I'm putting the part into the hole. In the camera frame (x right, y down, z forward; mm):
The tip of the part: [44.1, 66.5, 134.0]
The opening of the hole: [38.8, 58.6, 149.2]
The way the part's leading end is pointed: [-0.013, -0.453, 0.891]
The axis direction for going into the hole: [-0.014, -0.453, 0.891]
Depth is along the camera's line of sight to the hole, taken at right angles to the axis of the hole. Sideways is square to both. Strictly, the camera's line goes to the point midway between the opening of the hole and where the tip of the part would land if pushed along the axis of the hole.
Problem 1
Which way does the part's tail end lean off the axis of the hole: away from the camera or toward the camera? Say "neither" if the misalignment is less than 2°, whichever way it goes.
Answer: neither
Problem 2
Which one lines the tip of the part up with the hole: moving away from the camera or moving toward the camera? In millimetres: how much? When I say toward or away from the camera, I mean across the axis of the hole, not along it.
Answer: Toward, 1.8 mm
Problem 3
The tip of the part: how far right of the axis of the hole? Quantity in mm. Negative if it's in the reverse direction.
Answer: 4.8
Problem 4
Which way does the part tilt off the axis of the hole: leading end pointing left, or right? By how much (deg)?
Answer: 0°
